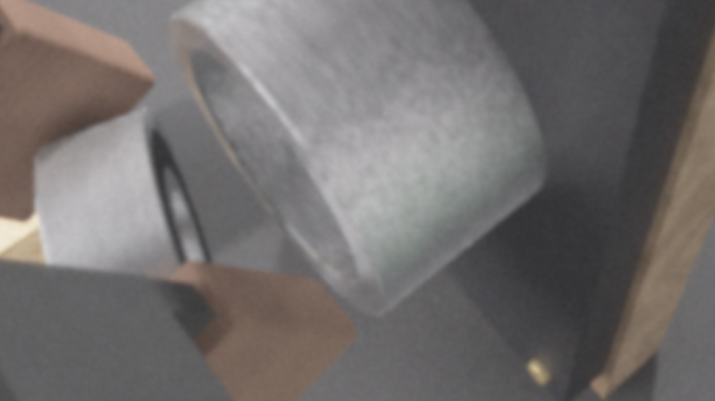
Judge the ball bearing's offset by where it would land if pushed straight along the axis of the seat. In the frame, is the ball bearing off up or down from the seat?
down
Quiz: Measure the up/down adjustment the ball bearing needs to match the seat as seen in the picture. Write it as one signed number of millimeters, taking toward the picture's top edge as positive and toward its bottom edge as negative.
+1.5 mm
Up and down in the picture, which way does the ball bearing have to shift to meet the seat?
Up
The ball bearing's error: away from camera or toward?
Away from the camera.
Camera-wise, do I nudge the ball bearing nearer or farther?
nearer
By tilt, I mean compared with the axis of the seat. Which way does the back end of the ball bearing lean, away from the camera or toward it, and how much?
Away from the camera, 13 degrees.
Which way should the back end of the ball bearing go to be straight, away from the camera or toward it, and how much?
Toward the camera, 13 degrees.
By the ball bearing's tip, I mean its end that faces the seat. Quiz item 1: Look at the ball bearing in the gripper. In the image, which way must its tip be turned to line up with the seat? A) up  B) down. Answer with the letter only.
A
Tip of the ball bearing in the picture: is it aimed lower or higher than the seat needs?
lower
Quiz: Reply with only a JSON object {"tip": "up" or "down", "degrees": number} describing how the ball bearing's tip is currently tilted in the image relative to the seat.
{"tip": "down", "degrees": 16}
